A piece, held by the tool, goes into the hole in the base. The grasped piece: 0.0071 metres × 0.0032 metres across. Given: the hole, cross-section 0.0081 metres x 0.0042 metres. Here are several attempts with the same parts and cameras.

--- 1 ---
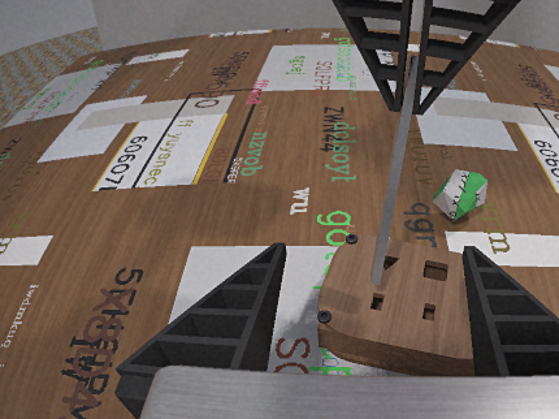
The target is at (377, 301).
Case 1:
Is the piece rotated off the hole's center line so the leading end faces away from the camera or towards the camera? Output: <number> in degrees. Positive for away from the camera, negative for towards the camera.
-23

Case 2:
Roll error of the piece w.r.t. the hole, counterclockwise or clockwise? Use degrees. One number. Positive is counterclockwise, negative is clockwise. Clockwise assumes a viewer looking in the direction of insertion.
13

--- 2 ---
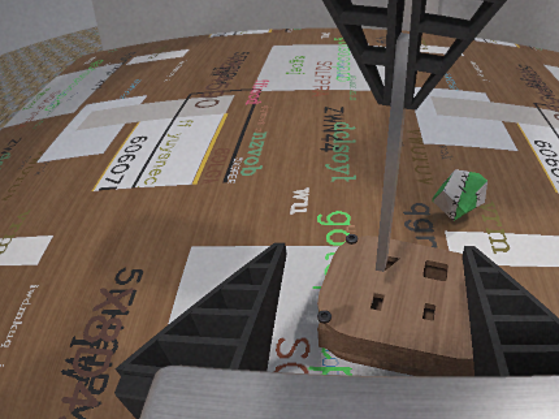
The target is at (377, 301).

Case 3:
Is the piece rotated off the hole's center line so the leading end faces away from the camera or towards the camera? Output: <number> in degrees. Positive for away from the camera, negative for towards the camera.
0

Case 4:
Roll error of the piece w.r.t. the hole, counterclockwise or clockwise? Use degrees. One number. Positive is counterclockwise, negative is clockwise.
0

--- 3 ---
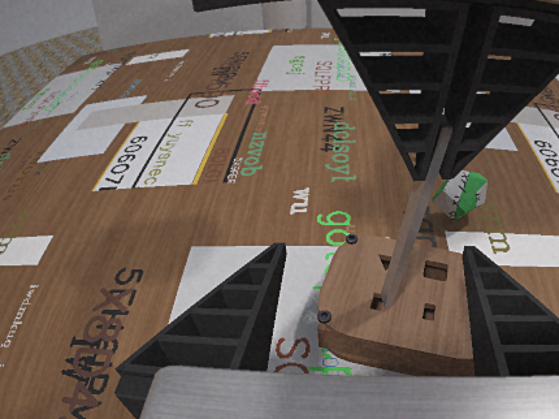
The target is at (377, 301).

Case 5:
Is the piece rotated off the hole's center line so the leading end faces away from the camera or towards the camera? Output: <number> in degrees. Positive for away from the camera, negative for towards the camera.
0

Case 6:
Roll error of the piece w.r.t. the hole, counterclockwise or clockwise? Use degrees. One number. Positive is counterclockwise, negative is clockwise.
22

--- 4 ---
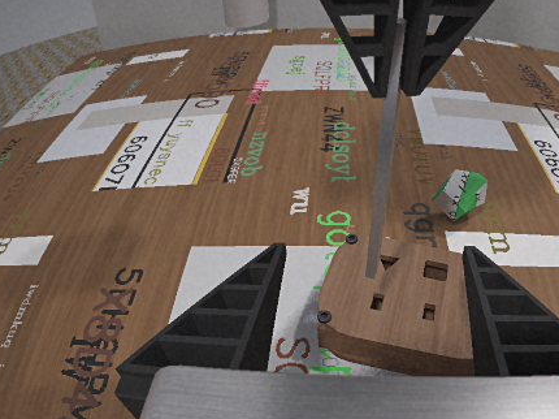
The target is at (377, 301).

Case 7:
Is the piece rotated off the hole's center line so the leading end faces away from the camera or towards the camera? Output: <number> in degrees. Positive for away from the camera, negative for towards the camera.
-3

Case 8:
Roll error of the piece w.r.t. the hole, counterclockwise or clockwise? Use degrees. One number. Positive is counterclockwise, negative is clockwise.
0

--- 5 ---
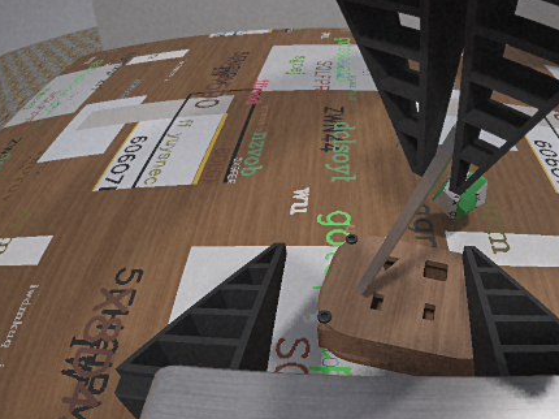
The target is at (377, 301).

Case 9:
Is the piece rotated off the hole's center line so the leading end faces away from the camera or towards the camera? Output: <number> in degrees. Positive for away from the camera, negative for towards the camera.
9

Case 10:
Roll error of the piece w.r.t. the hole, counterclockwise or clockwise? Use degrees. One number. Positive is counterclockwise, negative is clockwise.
-20

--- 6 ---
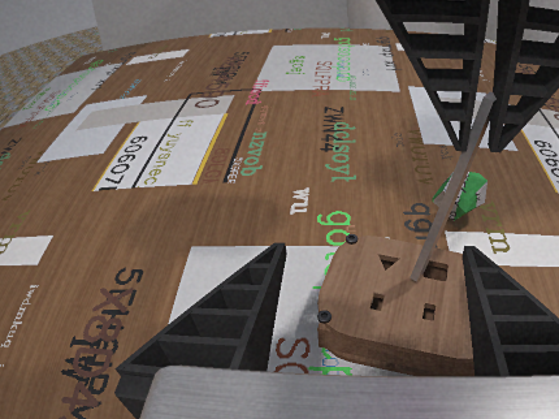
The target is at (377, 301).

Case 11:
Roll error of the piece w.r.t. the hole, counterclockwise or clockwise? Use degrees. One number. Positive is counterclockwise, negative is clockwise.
-20

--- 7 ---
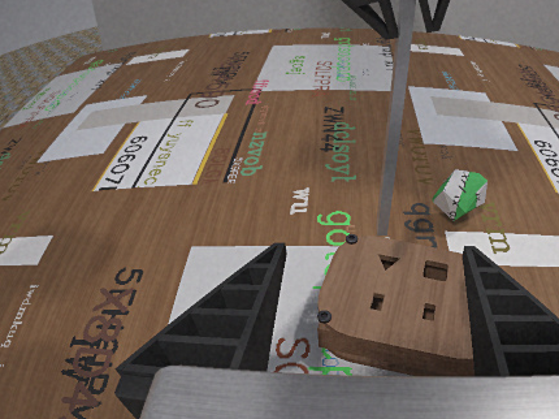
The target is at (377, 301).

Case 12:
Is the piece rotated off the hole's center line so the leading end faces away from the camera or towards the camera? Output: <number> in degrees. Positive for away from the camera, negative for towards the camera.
-9

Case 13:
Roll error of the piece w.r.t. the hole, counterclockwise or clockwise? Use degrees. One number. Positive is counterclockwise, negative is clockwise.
14

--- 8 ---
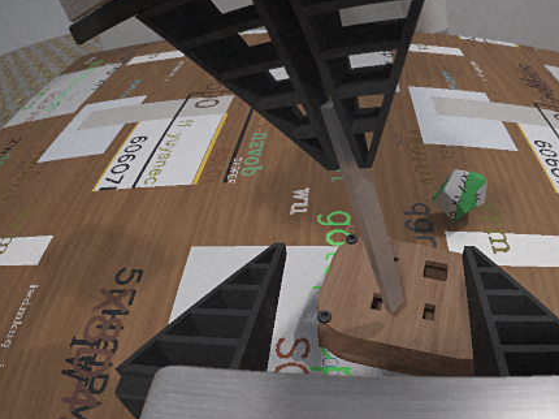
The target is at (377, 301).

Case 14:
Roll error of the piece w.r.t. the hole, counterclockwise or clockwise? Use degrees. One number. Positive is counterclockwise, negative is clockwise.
-28
